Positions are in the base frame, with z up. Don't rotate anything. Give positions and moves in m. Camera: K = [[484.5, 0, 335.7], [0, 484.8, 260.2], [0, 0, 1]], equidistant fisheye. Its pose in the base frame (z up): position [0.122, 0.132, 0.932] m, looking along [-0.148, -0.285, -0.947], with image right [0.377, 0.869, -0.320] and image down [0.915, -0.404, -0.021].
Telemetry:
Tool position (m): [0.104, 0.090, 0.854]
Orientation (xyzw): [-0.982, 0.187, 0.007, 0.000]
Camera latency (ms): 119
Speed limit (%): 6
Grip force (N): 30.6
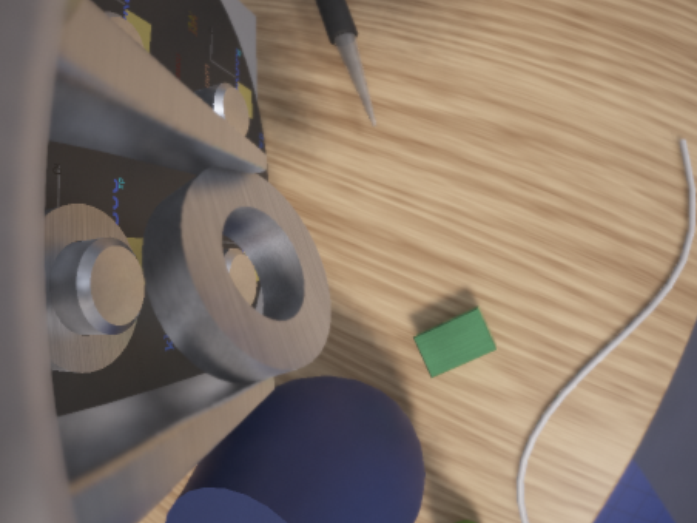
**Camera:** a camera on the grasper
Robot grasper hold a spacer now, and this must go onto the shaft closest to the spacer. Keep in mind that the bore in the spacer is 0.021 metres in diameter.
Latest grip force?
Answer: 30.6 N

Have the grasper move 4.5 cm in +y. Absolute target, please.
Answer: [0.104, 0.135, 0.854]

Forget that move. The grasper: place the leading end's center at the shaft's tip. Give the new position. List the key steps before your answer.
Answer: Now at [0.104, 0.090, 0.854]
Move by [-0.009, -0.024, 0.001]
x: 0.104 - 0.009 = 0.095
y: 0.090 - 0.024 = 0.066
z: 0.854 + 0.001 = 0.855
Answer: [0.095, 0.066, 0.855]
